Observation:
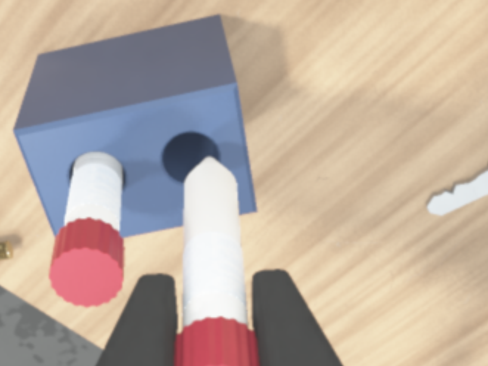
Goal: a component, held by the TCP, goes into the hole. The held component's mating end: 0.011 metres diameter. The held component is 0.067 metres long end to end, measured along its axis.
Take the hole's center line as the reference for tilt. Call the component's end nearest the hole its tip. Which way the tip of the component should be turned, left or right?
It should be turned to the left.
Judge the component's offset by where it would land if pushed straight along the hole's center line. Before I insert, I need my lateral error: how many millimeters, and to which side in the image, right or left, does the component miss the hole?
4.1 mm, right
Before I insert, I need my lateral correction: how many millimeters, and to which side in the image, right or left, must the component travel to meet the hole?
4.1 mm, left
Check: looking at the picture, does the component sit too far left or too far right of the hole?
Too far right
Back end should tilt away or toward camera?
toward
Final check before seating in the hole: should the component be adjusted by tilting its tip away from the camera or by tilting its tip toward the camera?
It should be adjusted by tilting its tip 3° away from the camera.
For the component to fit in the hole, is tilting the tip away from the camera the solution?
Yes
